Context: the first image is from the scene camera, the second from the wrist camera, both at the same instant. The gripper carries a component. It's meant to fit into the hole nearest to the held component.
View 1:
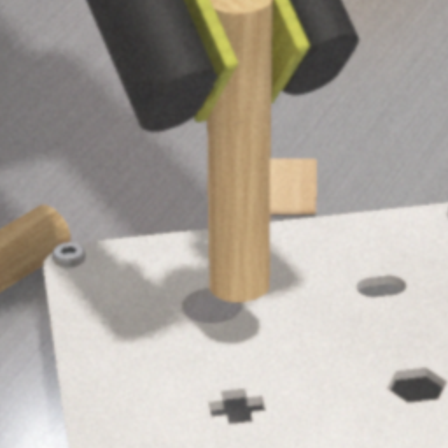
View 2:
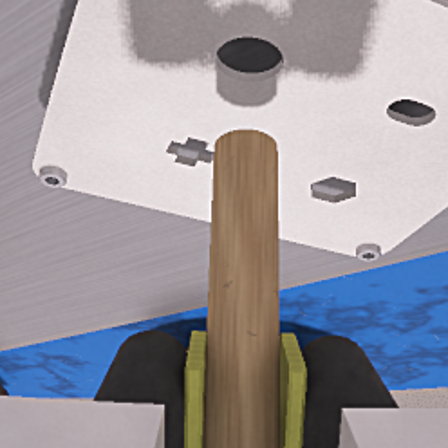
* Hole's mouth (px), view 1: (212, 305)
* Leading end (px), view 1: (239, 285)
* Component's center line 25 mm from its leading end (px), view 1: (239, 173)
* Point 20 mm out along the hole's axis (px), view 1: (208, 222)
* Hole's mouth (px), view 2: (249, 60)
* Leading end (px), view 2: (245, 148)
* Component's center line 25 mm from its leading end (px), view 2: (244, 268)
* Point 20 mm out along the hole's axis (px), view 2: (243, 149)
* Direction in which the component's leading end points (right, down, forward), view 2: [0.02, -0.89, 0.46]
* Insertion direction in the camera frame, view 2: [0.06, -0.89, 0.45]
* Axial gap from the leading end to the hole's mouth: 11.7 mm
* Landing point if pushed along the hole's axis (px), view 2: (248, 99)
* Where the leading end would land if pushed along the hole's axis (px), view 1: (241, 333)

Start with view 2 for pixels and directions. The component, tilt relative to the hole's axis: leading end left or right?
Left

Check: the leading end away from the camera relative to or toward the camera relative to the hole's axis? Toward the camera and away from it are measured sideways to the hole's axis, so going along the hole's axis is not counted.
Away

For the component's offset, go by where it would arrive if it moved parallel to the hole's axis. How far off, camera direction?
11.5 mm too far from the camera.

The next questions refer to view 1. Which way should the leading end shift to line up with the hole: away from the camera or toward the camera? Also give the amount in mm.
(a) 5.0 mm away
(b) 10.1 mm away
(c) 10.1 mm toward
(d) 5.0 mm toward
b

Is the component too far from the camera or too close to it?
Too close to the camera, by 10.1 mm.
